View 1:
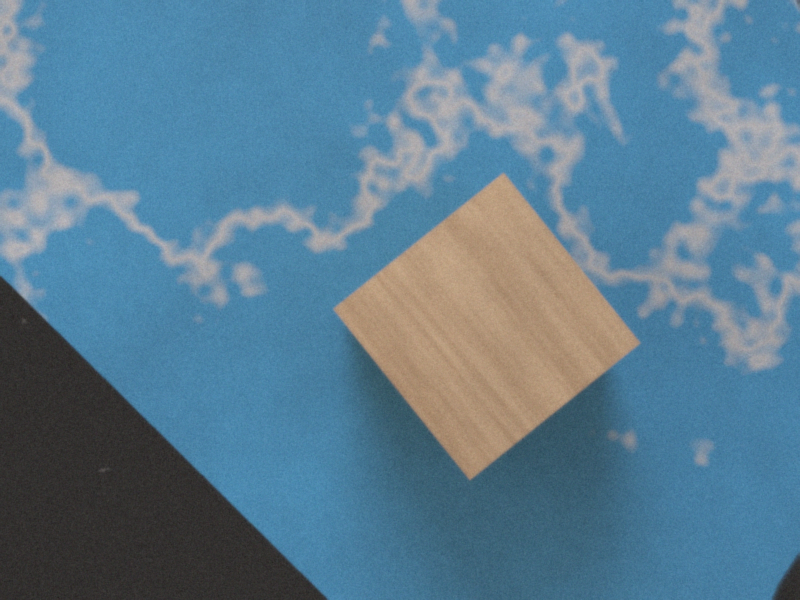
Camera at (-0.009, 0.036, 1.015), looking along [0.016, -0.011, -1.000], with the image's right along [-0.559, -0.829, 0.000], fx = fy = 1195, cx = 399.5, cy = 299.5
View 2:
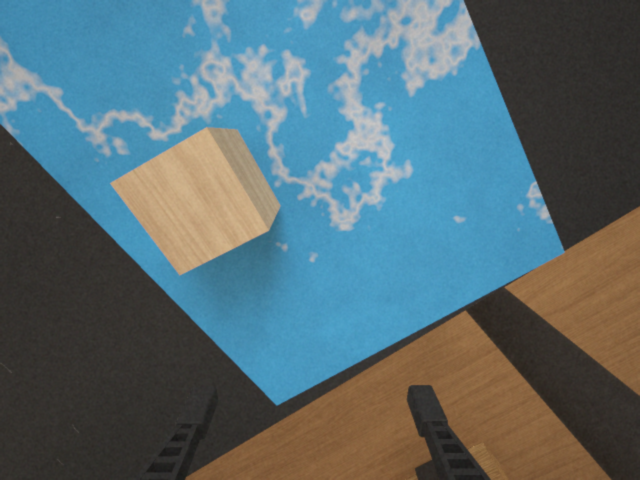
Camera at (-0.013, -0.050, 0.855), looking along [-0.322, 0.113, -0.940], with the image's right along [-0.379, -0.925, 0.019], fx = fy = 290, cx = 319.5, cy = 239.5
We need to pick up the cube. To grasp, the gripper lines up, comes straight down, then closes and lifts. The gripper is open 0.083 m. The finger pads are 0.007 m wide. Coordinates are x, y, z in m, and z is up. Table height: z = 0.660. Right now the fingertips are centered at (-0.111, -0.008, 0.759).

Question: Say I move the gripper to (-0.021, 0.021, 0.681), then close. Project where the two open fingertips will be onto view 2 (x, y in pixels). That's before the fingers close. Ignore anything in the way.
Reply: (142, 194) and (280, 195)

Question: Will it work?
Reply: Yes
